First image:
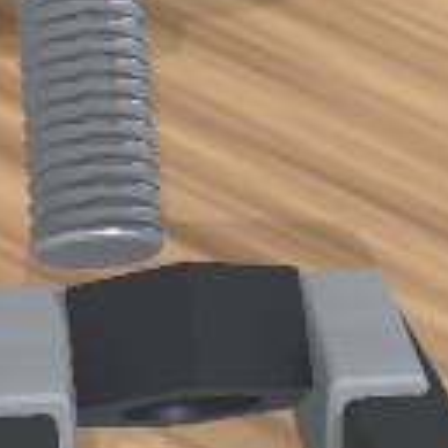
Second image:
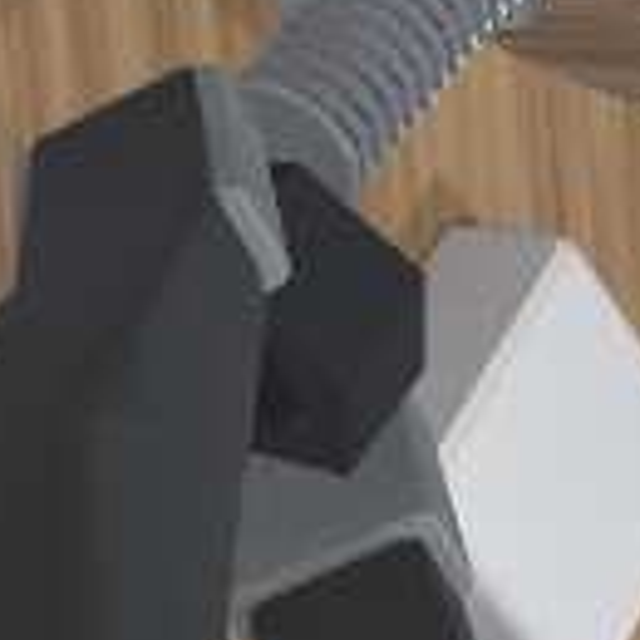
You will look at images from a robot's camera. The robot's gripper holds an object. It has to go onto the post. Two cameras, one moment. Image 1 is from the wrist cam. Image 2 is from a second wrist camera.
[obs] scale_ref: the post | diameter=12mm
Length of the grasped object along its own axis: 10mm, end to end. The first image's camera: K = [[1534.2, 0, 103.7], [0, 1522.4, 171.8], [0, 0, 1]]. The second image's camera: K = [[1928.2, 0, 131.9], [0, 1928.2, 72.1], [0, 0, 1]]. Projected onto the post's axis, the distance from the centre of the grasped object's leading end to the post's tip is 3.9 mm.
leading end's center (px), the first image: (178, 290)
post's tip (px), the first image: (97, 254)
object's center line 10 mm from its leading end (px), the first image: (191, 406)
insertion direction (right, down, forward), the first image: [-0.07, -0.95, 0.29]
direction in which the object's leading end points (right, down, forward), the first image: [-0.09, -0.95, 0.29]
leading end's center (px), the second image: (307, 258)
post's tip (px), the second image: (285, 147)
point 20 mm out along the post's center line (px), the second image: (108, 352)
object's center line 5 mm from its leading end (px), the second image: (266, 309)
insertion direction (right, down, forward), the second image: [0.60, -0.64, 0.48]
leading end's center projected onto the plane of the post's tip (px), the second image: (338, 219)
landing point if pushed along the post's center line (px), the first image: (174, 246)
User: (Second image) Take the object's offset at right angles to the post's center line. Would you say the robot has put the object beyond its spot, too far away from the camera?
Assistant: Yes
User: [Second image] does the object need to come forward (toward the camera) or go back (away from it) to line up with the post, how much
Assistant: forward, 3.0 mm
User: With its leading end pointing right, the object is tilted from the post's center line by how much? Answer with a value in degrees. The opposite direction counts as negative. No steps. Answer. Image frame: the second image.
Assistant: -1.2
